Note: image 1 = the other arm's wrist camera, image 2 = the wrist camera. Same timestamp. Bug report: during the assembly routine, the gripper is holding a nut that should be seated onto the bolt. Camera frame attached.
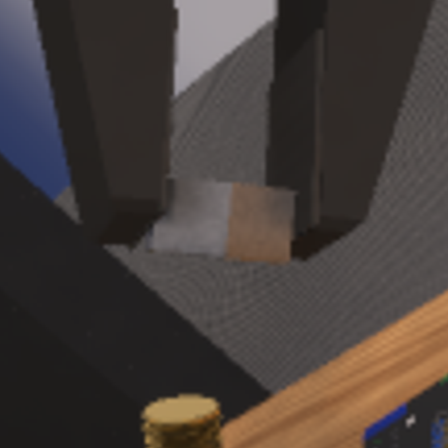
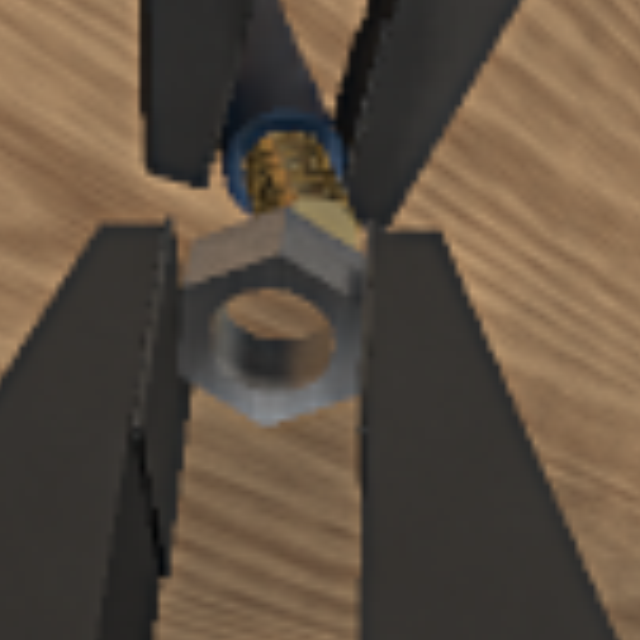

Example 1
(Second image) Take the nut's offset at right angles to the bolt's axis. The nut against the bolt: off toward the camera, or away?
toward the camera
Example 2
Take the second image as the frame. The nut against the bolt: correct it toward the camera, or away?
away
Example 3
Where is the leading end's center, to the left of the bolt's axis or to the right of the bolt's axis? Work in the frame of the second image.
left
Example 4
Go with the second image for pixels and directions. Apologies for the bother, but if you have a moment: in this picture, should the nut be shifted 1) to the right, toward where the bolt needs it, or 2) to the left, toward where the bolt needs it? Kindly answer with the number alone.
1
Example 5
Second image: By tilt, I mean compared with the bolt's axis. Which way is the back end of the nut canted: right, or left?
It's canted left.
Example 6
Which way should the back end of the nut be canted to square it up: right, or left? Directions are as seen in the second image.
It should be canted right.
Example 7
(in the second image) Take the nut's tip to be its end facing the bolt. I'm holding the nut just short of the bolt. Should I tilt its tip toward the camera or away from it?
Away from the camera.
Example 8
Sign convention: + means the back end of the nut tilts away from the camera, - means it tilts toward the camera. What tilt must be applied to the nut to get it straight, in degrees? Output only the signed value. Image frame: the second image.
-6
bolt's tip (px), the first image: (180, 408)
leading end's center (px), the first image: (216, 257)
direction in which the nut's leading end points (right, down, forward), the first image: [-0.09, 0.99, 0.05]
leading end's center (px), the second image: (279, 290)
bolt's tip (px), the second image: (312, 241)
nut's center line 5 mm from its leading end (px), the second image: (273, 328)
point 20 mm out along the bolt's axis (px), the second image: (349, 344)
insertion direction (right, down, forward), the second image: [-0.25, -0.21, 0.95]
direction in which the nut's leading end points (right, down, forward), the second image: [-0.05, -0.36, 0.93]
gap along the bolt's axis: 15 mm
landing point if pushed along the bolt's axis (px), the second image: (257, 217)
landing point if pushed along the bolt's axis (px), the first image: (228, 409)
